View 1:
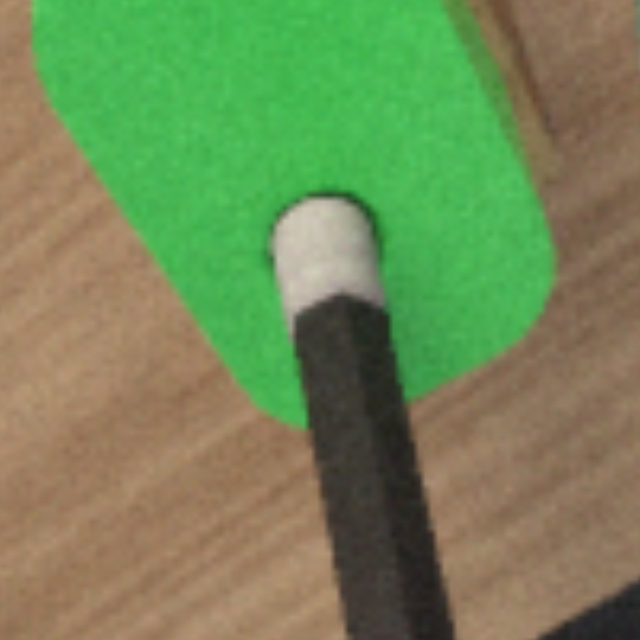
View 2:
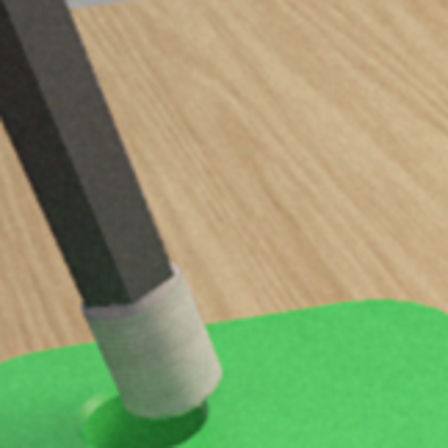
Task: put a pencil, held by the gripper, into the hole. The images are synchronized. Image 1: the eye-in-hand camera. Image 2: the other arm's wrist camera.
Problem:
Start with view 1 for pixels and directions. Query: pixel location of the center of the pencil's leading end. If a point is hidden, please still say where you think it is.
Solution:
[320, 233]

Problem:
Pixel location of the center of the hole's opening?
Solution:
[328, 253]

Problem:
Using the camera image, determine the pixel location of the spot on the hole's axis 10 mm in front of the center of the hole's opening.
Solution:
[336, 307]

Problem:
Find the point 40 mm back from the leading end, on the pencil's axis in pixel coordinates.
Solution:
[384, 554]

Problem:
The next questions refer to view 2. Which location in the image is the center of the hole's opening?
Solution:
[142, 416]

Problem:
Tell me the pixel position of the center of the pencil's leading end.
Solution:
[175, 394]

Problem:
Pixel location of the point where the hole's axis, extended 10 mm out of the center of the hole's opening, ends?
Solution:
[129, 328]

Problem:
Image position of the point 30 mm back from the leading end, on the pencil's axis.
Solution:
[55, 112]

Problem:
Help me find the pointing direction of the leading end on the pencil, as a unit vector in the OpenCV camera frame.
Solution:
[0.23, 0.80, 0.56]

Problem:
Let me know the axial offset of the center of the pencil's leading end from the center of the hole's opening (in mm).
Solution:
2.4 mm

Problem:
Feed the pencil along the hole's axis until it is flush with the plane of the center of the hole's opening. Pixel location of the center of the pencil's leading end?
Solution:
[178, 414]

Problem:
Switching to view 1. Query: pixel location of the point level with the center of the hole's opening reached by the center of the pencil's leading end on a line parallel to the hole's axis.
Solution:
[318, 221]

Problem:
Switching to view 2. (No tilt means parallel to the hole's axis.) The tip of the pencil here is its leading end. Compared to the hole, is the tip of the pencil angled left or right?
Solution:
Right.

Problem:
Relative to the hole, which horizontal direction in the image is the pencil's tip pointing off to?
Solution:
Right

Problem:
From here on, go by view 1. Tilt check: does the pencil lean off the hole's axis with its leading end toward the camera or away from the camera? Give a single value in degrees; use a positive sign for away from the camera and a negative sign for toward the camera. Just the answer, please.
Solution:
-13.0

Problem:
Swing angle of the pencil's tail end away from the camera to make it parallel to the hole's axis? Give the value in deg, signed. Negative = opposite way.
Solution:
-13.0
